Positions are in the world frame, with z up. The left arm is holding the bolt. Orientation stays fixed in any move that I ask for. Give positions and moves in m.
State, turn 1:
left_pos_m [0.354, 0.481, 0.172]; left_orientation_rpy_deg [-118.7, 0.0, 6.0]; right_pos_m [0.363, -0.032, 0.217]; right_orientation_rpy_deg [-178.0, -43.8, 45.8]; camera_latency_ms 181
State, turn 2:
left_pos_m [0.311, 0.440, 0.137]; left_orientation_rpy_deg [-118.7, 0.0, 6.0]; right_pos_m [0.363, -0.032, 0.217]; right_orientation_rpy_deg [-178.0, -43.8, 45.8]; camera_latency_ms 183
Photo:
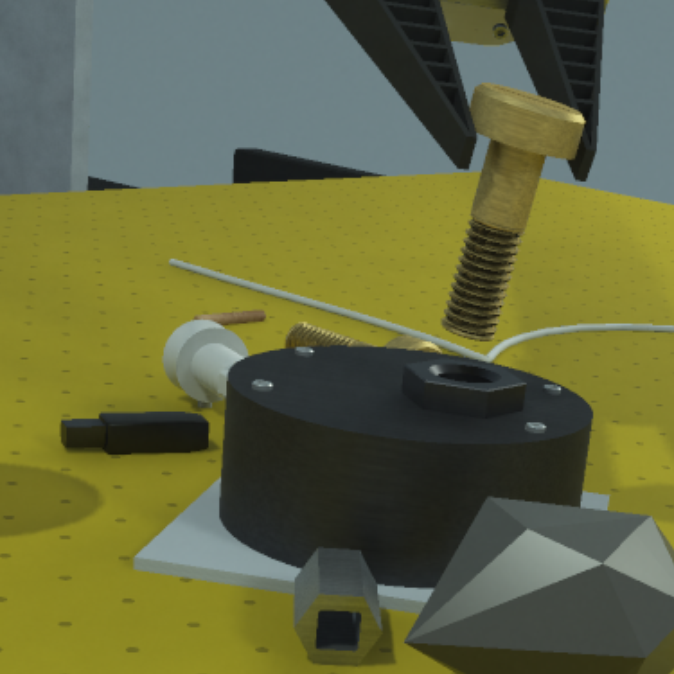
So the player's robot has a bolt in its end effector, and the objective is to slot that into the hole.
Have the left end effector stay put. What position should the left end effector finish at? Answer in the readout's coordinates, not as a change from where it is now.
[0.311, 0.440, 0.137]
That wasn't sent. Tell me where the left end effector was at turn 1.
[0.354, 0.481, 0.172]
